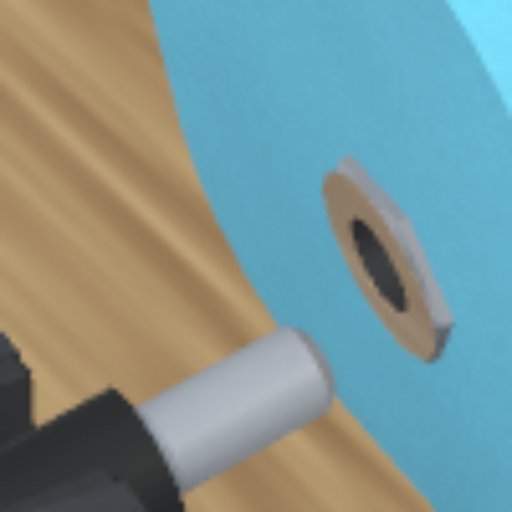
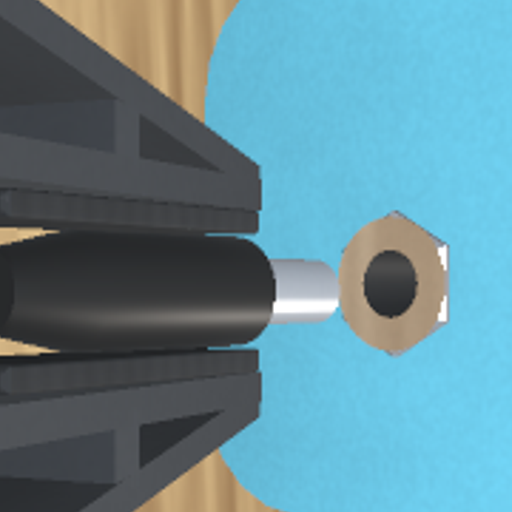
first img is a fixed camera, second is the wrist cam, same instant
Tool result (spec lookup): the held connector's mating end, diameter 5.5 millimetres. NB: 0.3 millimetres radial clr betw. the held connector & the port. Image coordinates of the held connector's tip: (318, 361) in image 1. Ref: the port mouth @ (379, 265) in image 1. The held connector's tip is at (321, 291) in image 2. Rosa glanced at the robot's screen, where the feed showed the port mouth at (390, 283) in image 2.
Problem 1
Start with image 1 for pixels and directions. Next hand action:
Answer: Move the held connector 3.1 mm up in the image and 2.3 mm toward the camera. Then guide it straight in.
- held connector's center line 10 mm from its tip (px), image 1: (162, 449)
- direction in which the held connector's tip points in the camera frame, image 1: [0.79, -0.41, 0.45]
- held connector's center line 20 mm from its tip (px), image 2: (153, 291)
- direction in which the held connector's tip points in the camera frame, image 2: [0.58, 0.01, 0.82]
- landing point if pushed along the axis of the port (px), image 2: (356, 291)
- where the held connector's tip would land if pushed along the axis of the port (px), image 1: (395, 318)
